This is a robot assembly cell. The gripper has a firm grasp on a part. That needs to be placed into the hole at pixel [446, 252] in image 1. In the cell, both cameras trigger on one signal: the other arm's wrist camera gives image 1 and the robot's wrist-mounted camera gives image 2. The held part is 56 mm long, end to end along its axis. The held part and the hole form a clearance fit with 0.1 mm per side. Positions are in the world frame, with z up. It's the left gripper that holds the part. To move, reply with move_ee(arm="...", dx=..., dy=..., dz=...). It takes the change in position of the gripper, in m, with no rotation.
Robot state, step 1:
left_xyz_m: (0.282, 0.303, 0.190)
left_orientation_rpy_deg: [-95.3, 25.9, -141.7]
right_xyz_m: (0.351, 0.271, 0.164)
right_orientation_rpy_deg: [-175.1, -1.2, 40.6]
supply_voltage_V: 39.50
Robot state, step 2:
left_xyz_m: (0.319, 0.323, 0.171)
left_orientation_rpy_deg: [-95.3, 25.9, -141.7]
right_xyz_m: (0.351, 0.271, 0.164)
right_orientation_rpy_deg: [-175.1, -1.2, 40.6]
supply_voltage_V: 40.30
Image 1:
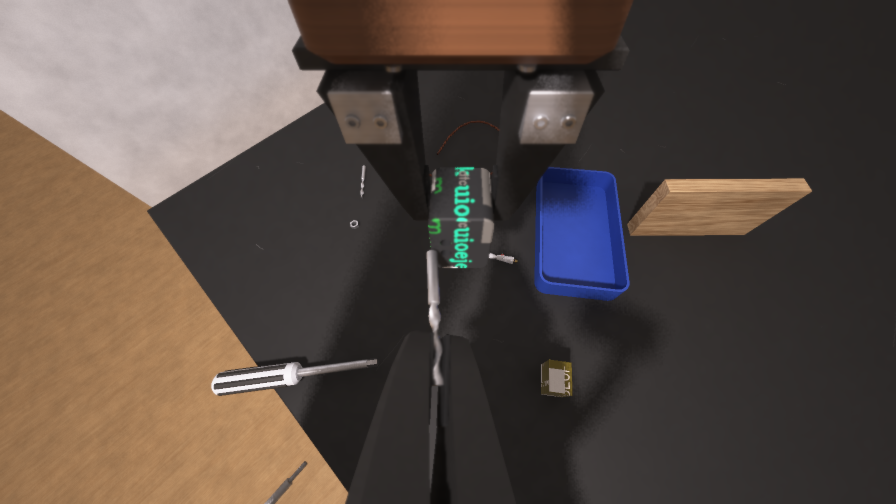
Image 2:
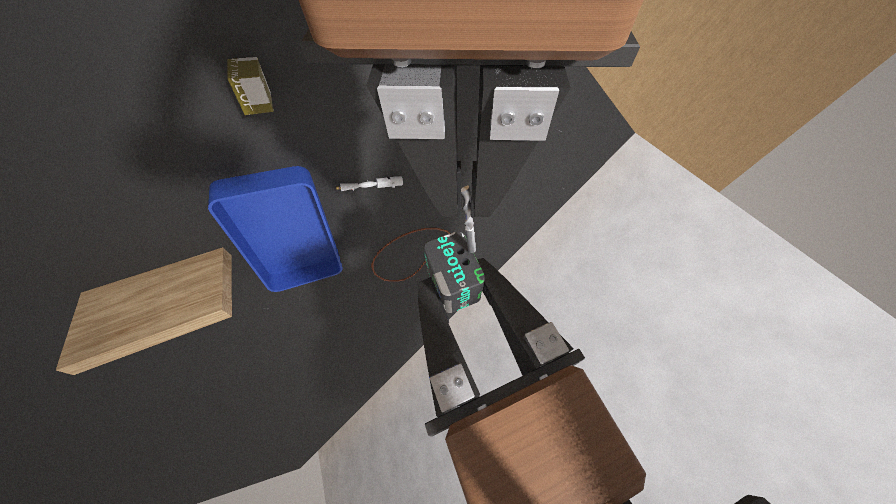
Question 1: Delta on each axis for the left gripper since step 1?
(0.037, 0.020, -0.019)

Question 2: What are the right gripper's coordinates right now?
(0.351, 0.271, 0.164)

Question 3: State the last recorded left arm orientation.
[-95.3, 25.9, -141.7]
